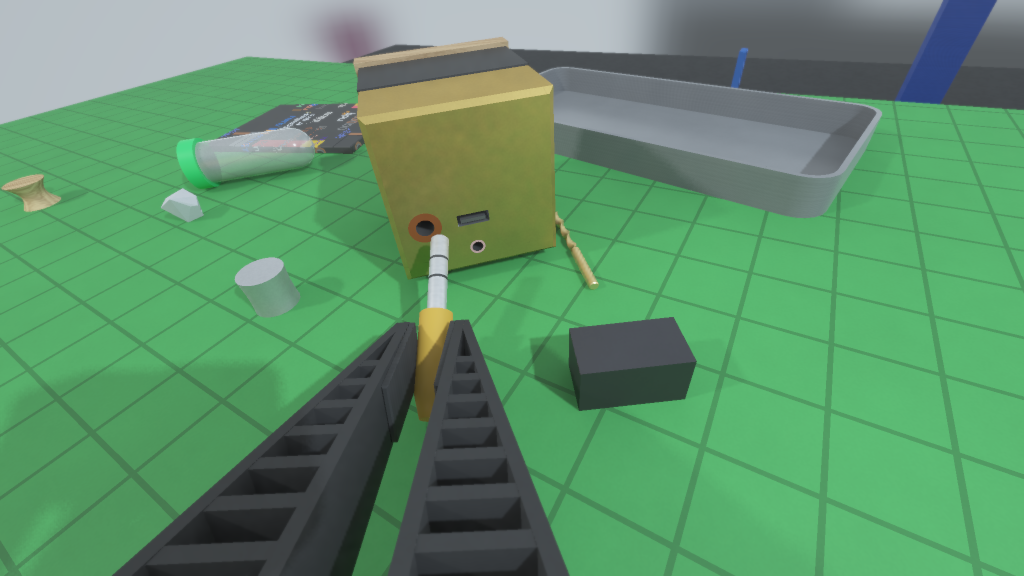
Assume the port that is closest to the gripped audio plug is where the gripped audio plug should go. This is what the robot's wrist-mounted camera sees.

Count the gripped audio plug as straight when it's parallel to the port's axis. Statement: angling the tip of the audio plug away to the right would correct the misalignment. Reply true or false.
false
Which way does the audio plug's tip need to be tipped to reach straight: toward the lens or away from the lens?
Away from the lens, by 23°.
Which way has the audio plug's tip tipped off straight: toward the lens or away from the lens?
Toward the lens, by 23°.
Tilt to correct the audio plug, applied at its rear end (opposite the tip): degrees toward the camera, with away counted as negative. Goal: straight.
23°
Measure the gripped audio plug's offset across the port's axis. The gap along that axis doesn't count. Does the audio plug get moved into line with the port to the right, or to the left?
left
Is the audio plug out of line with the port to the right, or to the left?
right
